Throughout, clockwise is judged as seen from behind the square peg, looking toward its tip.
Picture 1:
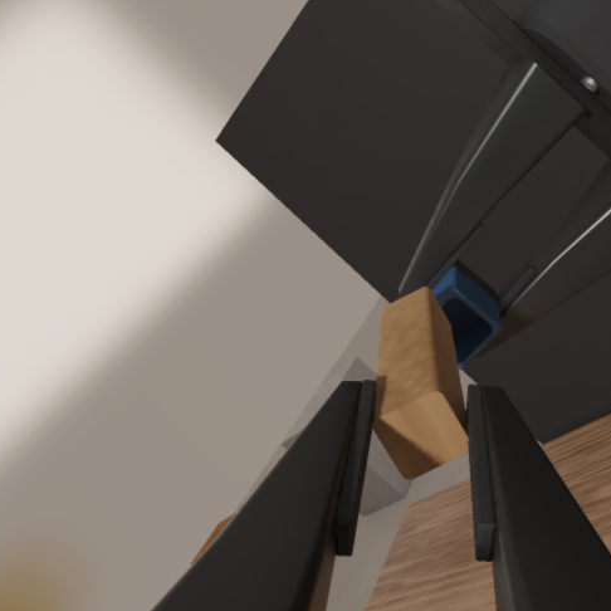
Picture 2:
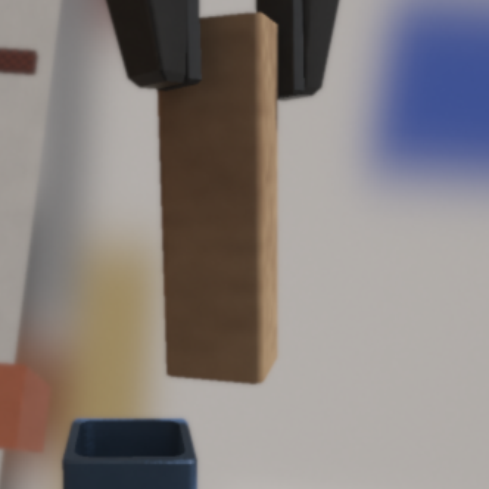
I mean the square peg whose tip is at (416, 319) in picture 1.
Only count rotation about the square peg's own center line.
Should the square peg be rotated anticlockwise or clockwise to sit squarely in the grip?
clockwise

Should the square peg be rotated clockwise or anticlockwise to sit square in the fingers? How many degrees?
30° clockwise
